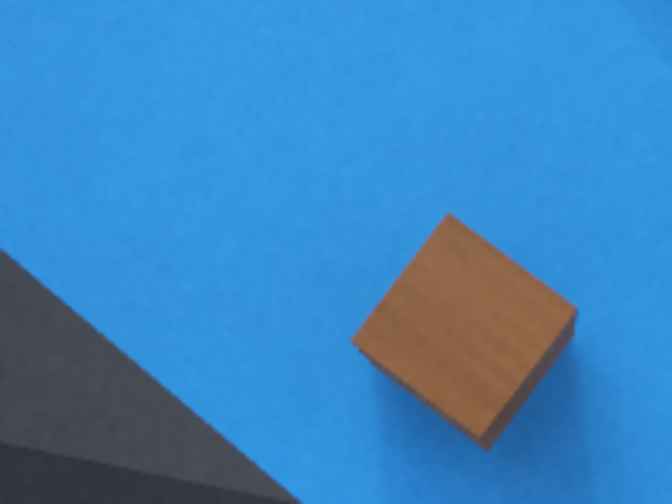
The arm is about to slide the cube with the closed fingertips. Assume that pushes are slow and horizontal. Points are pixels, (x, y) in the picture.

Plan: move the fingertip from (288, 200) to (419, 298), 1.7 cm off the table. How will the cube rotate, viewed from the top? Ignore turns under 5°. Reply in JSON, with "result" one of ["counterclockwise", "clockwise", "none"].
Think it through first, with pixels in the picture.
In the picture, it goes mostly right.
The center of mass is at (468, 339). Projected to the push's height, it's at (466, 333).
The push's line passes through the center of mass.
Pushing right, through the center of mass, slides it with almost no turn.
Answer: {"result": "none"}
